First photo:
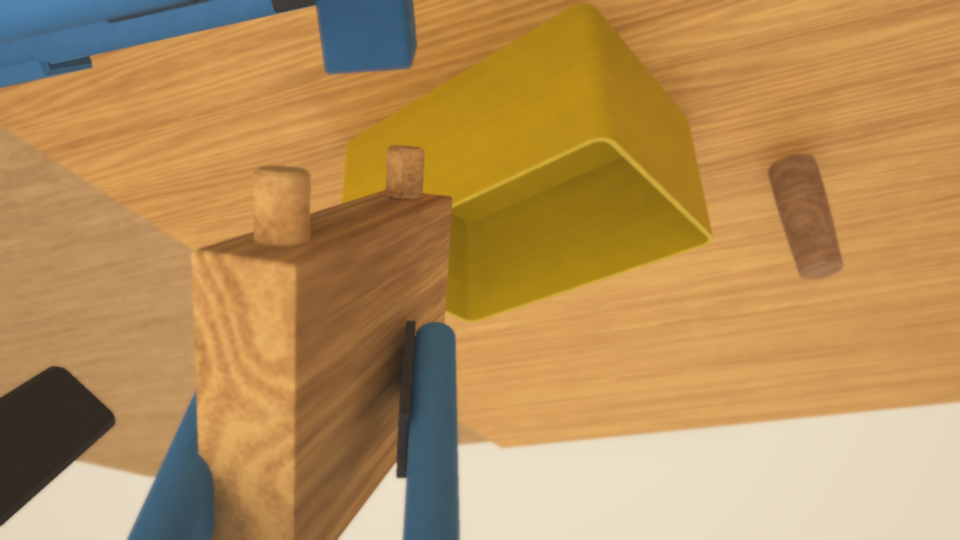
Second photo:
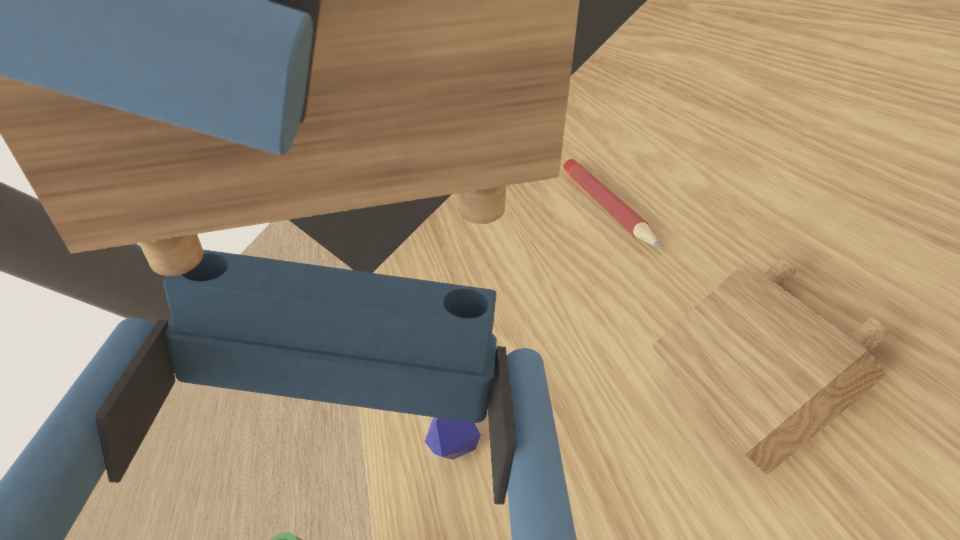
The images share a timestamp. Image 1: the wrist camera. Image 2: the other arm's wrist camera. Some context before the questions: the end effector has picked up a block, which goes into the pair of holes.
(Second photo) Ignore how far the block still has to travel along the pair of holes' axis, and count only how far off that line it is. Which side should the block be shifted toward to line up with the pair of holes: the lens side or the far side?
the far side

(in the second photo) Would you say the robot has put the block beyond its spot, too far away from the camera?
No

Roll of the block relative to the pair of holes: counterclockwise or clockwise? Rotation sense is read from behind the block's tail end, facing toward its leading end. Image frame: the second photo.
counterclockwise

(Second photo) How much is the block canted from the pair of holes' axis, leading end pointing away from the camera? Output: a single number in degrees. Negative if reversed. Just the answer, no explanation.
7

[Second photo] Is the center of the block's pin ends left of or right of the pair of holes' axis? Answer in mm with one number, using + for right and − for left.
0.3

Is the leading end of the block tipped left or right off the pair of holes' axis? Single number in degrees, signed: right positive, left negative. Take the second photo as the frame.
7

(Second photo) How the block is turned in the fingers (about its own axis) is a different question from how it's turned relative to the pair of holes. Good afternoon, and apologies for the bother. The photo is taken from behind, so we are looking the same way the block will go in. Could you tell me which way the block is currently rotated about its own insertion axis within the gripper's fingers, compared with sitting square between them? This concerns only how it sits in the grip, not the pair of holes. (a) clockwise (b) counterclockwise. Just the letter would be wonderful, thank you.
b
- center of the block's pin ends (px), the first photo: (356, 156)
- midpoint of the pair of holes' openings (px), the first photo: (382, 57)
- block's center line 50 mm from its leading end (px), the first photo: (348, 424)
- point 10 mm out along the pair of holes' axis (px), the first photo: (389, 121)
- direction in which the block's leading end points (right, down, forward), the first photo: [0.08, -0.96, -0.26]
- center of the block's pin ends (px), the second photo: (335, 234)
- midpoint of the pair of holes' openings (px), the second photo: (335, 285)
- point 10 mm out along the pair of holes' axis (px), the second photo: (333, 238)
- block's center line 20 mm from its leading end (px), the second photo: (314, 123)
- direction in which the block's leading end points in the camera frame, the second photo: [-0.01, 0.70, 0.71]
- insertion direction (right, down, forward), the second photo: [-0.11, 0.79, 0.61]
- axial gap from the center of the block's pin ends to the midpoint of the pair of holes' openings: 15.5 mm
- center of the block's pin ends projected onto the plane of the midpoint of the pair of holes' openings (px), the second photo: (337, 310)
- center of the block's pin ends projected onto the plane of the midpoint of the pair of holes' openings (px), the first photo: (344, 59)
